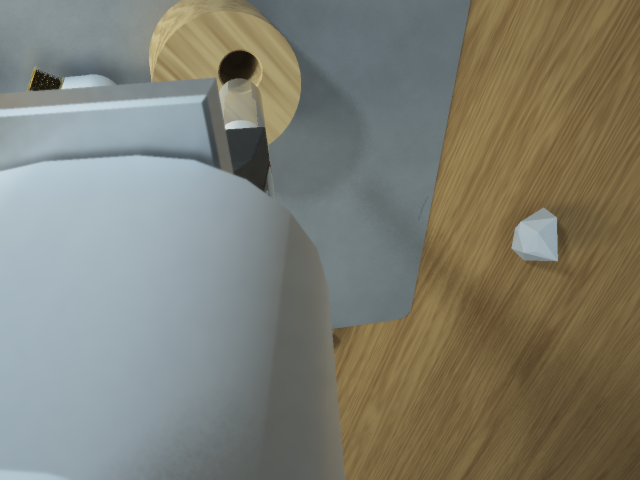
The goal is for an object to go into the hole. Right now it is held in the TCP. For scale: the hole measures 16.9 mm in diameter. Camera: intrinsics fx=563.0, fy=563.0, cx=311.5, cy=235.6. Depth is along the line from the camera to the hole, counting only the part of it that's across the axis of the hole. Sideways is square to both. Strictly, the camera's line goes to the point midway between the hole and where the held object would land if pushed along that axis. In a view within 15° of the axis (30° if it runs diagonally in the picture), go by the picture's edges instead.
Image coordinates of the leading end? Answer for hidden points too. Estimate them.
(239, 99)
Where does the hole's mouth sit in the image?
(240, 72)
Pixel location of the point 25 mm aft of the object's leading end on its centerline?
(240, 125)
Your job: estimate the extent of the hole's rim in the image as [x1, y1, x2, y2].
[219, 51, 261, 92]
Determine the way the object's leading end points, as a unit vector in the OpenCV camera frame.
[-0.12, -0.54, 0.84]
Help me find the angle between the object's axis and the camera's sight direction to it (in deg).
19 degrees
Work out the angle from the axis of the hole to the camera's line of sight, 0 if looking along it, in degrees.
19 degrees
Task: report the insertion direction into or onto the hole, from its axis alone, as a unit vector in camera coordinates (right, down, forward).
[-0.27, -0.52, 0.81]
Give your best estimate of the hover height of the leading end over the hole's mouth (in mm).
29.5 mm
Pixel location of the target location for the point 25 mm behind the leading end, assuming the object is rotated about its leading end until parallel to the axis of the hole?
(252, 124)
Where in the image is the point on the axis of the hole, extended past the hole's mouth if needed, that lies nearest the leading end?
(254, 95)
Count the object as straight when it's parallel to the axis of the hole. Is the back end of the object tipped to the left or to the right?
left
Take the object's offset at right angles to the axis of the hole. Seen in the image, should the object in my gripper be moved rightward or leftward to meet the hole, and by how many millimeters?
Rightward, 5.1 mm
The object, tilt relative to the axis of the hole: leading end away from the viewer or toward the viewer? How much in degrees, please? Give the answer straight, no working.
away, 4 degrees
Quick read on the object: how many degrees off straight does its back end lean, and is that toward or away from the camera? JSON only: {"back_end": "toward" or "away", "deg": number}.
{"back_end": "toward", "deg": 4}
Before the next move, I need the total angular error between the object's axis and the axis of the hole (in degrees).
9 degrees
